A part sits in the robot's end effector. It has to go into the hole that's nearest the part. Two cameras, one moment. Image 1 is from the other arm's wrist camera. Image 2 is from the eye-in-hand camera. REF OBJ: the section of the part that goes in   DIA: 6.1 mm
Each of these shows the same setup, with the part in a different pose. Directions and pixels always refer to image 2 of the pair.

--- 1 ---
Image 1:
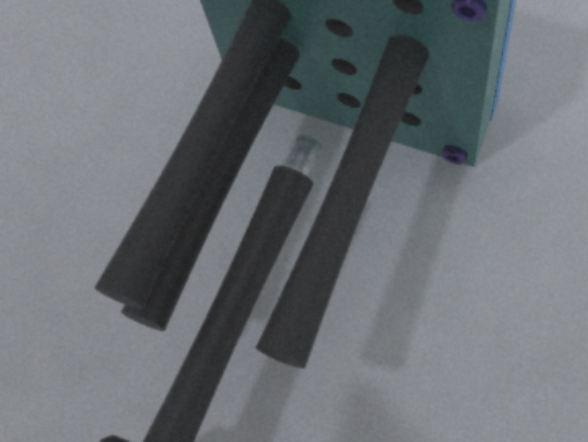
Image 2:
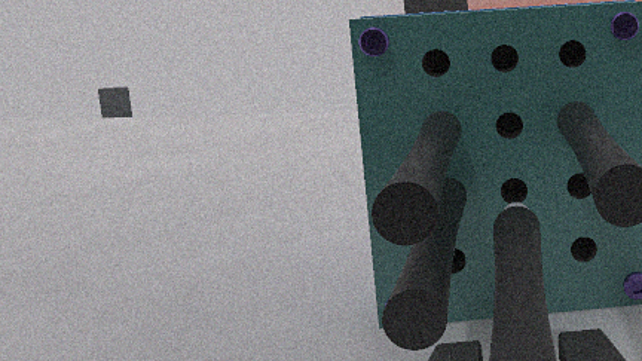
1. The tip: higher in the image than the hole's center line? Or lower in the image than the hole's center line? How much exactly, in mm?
higher, 0.1 mm
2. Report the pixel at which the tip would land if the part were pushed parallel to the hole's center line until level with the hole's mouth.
[514, 190]

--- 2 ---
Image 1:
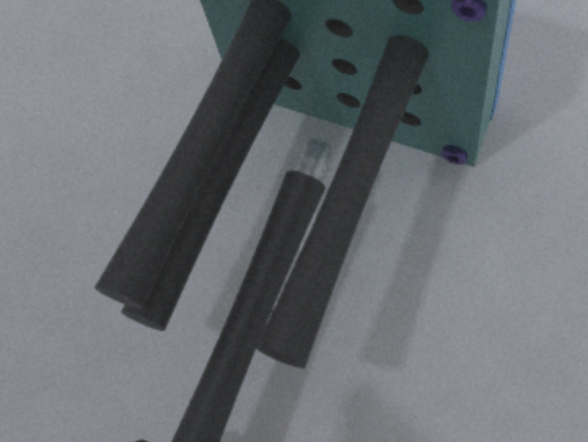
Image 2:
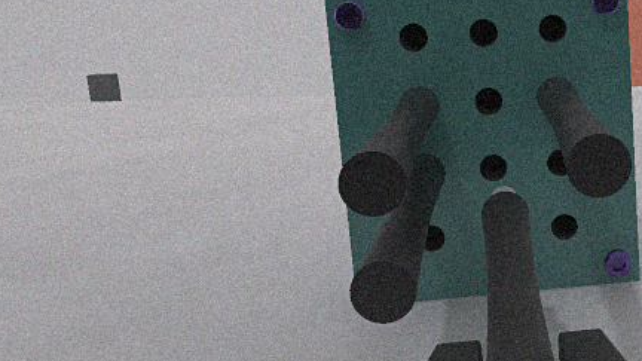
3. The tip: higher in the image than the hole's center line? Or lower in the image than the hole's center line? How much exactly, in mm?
lower, 1.9 mm
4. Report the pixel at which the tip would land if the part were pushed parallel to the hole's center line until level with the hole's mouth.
[502, 175]

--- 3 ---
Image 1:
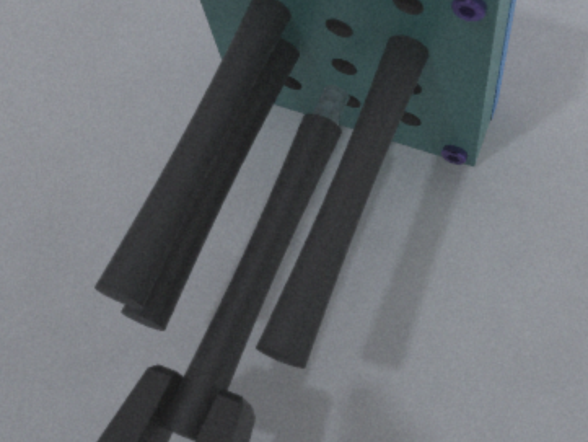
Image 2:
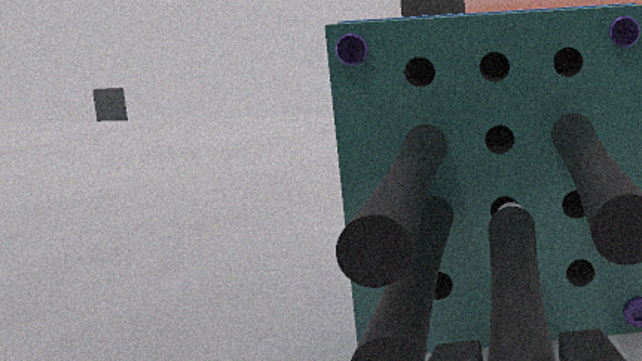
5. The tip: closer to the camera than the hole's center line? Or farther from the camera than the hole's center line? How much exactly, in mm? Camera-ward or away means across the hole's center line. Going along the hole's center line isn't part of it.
closer, 0.9 mm
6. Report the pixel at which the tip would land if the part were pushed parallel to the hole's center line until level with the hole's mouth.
[510, 206]
